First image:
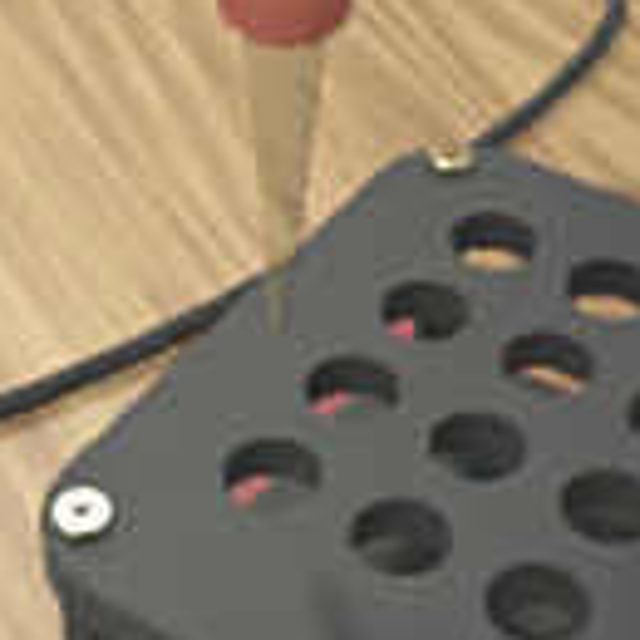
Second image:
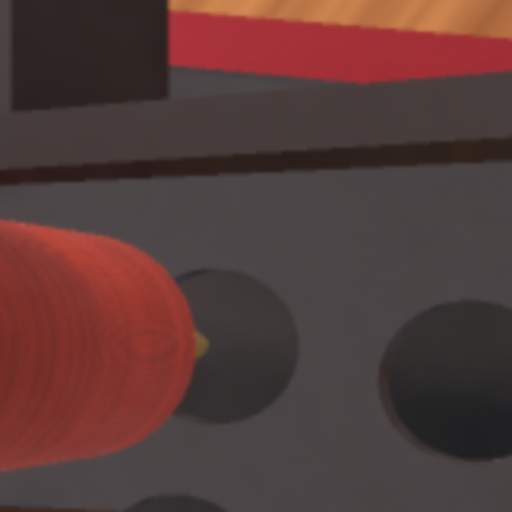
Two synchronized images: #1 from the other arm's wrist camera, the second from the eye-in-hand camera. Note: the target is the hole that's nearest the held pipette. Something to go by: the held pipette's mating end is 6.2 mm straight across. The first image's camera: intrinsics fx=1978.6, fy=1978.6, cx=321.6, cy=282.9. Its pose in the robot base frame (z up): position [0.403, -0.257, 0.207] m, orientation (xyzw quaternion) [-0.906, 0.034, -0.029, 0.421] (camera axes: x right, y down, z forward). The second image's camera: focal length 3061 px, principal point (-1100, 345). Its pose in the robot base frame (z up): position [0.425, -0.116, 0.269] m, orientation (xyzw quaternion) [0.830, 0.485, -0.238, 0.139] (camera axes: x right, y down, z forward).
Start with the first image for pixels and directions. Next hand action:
Shift the held pipette 1.4 mm to the near side. Then slide it straight in.
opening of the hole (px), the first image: (272, 473)
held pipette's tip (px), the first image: (280, 326)
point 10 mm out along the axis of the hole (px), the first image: (272, 386)
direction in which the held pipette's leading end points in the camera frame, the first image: [-0.02, 0.76, 0.64]
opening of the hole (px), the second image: (213, 346)
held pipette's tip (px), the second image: (194, 345)
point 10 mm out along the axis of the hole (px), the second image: (181, 346)
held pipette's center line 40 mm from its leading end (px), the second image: (22, 345)
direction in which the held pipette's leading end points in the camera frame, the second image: [0.53, 0.00, 0.85]
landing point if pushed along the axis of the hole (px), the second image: (242, 345)
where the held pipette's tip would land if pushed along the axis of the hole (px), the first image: (278, 461)
